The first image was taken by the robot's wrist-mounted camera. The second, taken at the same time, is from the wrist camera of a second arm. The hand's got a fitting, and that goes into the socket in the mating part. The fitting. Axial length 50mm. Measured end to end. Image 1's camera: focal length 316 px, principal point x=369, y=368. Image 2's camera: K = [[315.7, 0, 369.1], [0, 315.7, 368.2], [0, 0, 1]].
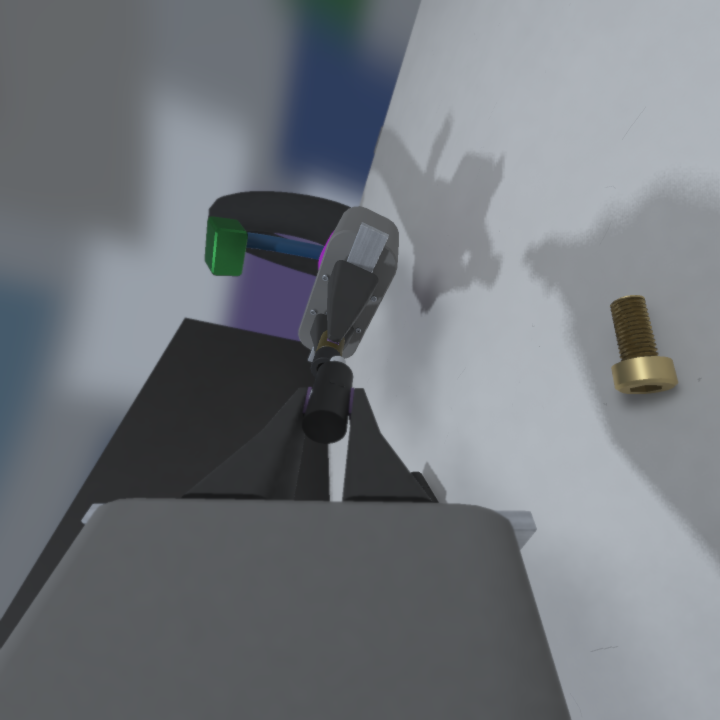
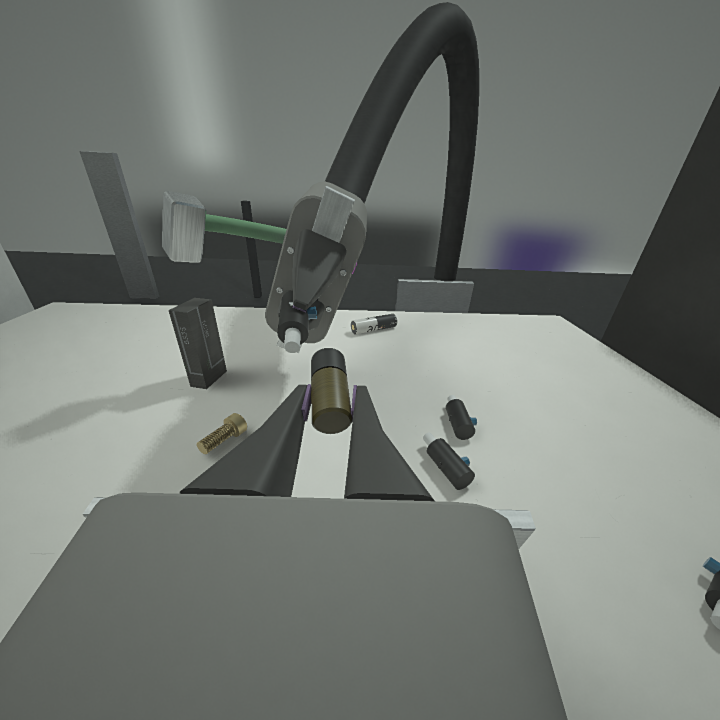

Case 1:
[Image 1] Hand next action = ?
Shift the fitting 6.4 mm to the left and 19.0 mm away from the viewer. Then push it straight in.
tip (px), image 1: x=338, y=362
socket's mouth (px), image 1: x=324, y=370
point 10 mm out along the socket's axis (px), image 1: x=322, y=379
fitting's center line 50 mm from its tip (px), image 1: x=324, y=427
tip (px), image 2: x=292, y=347
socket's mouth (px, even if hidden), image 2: x=328, y=360
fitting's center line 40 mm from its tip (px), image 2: x=294, y=310
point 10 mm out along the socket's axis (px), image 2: x=327, y=348
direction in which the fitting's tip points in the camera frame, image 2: [0.14, 0.66, -0.74]
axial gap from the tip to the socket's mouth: 18.6 mm
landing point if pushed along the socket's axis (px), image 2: x=290, y=369
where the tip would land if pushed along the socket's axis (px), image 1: x=341, y=346
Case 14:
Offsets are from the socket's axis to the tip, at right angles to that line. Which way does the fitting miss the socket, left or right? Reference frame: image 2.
left
